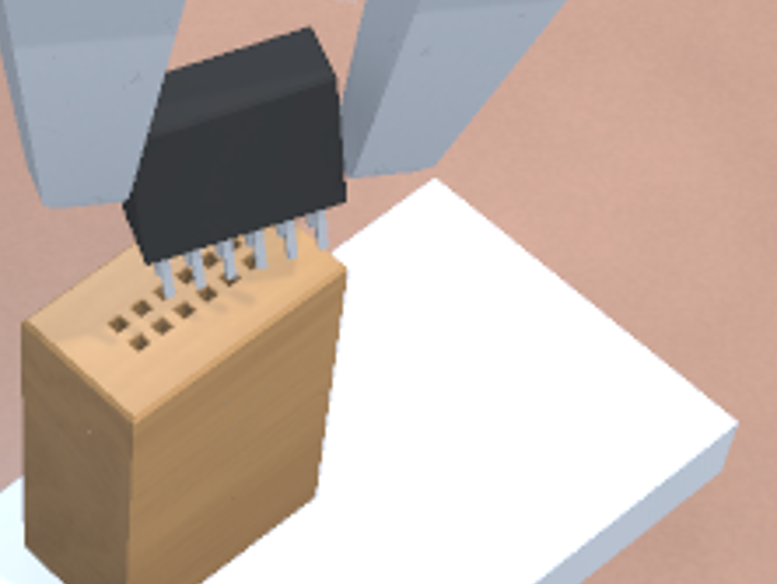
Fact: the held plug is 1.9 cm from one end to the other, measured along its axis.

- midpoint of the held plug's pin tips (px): [241, 259]
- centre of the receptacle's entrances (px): [185, 292]
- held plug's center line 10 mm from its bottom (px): [230, 170]
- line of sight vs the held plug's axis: 42°
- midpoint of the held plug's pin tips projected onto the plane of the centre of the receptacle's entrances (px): [234, 336]
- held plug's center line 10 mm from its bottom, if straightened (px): [248, 175]
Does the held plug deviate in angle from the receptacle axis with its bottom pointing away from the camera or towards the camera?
towards
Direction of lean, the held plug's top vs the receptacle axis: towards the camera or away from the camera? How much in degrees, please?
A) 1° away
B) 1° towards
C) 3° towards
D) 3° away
D
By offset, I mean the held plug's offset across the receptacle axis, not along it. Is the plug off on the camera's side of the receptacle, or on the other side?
the camera's side
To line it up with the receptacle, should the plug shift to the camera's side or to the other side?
the other side
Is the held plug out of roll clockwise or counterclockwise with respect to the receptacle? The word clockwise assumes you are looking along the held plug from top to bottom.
clockwise
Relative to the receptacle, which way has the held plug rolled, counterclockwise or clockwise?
clockwise
